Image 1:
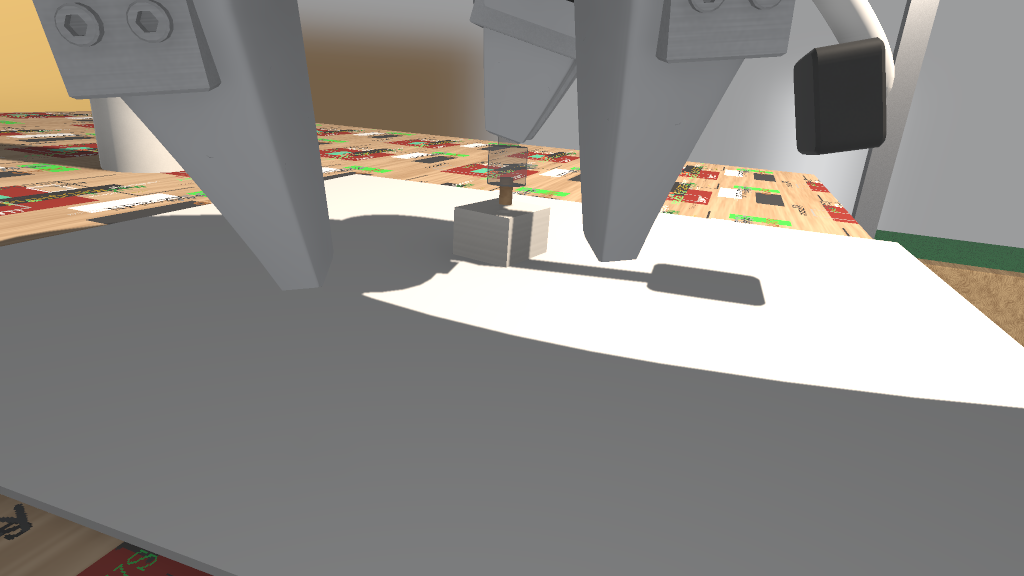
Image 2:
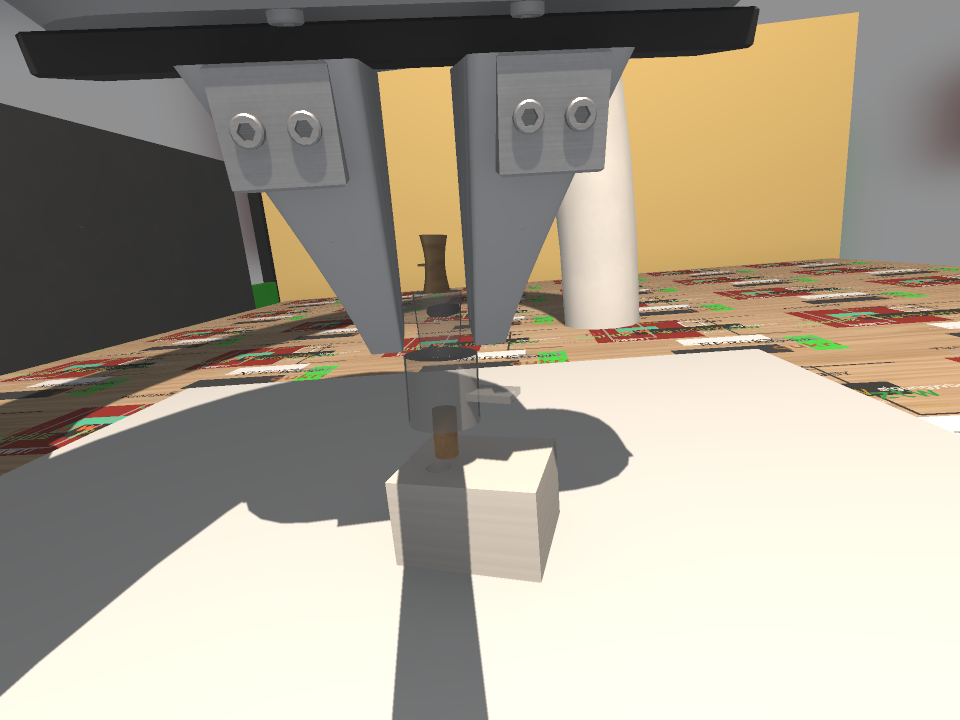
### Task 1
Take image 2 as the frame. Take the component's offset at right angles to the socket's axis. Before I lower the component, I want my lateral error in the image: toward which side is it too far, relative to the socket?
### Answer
The right.
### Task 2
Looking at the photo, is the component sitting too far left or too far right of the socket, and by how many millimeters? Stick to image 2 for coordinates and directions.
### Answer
Too far right, 2.3 mm
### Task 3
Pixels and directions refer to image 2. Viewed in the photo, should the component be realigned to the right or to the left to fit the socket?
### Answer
Left
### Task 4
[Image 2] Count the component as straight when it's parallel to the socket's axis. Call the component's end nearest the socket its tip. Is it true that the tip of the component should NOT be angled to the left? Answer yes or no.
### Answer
yes
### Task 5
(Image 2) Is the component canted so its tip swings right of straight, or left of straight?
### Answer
Left
